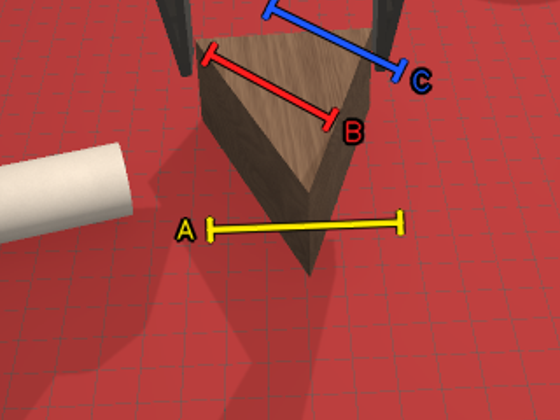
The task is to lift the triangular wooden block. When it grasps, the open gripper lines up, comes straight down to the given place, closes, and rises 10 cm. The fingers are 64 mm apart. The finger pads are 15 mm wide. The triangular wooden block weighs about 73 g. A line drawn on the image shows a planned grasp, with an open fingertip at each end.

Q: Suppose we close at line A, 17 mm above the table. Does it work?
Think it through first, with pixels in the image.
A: Open fingertips: (210, 229) and (400, 222)
Way in: clear.
The fingers overlap it by 22 mm from their tips.
Width at the pads: 12 mm
Once gripped, the pads press on it about 20° from head-on.
Weight: about 73 g
Center of mass: (292, 122), 53 mm horizontally from the middle of where it's gripped
The pads can hold that.
Answer: Yes
